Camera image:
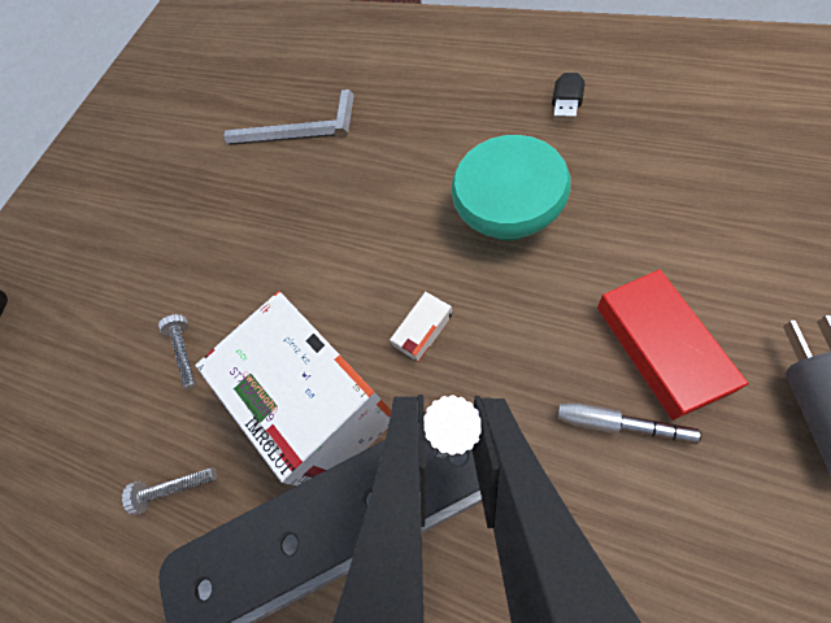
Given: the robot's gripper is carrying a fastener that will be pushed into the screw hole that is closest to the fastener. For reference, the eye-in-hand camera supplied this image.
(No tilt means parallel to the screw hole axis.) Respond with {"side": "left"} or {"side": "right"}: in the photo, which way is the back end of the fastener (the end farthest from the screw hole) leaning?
{"side": "right"}
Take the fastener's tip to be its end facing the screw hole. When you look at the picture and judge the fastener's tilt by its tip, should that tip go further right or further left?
The tip should go further right.
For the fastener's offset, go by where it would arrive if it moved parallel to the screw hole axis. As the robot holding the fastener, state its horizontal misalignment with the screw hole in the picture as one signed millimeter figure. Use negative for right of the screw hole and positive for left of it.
+3.8 mm
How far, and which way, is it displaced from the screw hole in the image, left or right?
3.8 mm left
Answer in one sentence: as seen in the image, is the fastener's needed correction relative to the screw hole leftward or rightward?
Its needed correction is rightward.
